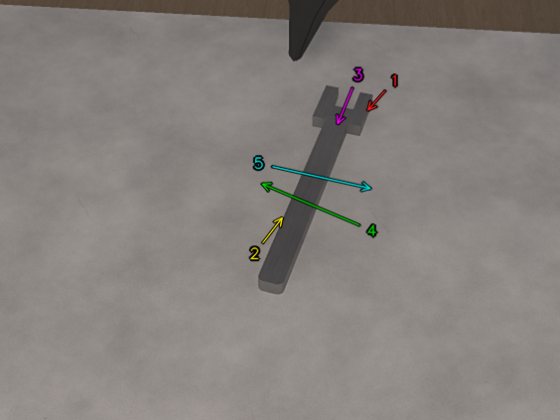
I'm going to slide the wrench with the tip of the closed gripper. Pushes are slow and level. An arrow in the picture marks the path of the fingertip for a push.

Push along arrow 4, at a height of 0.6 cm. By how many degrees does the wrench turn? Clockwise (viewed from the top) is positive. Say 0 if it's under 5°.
26
